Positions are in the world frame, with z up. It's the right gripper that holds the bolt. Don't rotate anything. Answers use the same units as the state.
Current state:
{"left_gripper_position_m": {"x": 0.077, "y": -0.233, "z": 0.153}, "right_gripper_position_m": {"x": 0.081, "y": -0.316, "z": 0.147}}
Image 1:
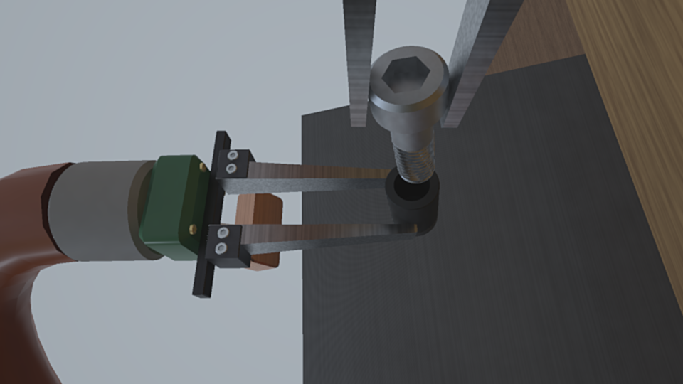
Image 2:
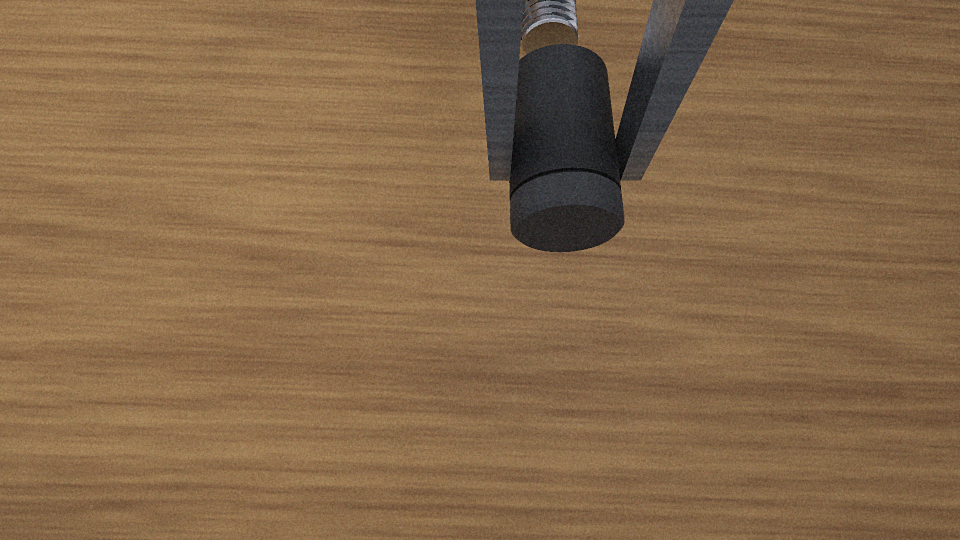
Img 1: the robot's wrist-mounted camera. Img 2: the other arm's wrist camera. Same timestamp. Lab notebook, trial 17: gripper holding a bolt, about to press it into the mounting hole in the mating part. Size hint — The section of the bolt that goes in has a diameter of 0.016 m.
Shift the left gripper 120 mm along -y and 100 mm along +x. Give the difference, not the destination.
{"x": 0.100, "y": -0.120, "z": 0.000}
